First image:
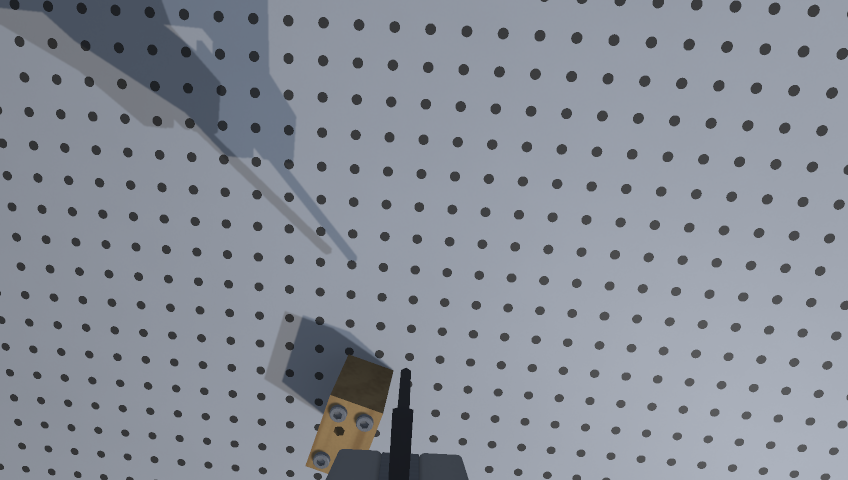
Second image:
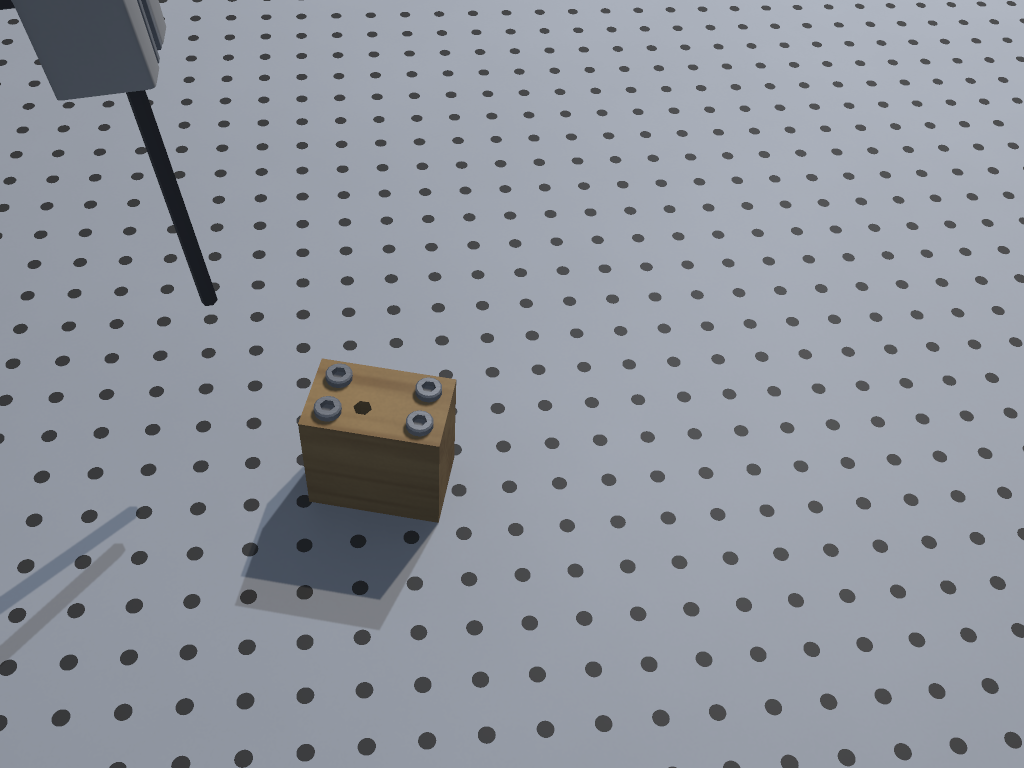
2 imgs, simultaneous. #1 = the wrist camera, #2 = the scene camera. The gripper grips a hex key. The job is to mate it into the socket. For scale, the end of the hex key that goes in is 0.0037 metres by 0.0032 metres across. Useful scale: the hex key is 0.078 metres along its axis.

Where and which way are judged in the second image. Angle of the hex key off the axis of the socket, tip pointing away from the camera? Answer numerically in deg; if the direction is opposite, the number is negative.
-4
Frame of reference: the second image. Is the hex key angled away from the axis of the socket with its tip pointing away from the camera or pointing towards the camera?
towards
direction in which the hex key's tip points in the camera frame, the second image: [0.06, 0.68, 0.73]
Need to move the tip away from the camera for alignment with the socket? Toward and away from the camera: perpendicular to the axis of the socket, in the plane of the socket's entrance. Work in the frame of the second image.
no
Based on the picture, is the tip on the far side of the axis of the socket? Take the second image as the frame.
yes
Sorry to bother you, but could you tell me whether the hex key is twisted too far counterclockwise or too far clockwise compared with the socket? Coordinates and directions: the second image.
Counterclockwise
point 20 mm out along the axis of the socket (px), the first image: (324, 470)
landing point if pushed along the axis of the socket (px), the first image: (409, 354)
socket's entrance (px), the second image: (362, 407)
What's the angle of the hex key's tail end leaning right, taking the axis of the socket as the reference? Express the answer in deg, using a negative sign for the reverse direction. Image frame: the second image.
-6
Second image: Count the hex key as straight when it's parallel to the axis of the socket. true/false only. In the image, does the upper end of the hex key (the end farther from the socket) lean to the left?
true
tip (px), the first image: (405, 372)
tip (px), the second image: (209, 301)
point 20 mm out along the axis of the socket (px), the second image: (358, 348)
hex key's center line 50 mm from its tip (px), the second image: (142, 112)
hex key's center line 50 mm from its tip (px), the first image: (399, 468)
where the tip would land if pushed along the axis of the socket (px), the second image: (217, 338)
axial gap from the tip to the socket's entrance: 12.4 mm
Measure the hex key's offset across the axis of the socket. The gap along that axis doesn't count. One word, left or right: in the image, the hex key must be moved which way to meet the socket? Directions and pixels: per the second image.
right
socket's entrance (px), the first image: (339, 431)
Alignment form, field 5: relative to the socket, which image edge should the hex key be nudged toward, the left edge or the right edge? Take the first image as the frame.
Left edge
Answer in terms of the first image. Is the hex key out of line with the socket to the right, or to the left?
right
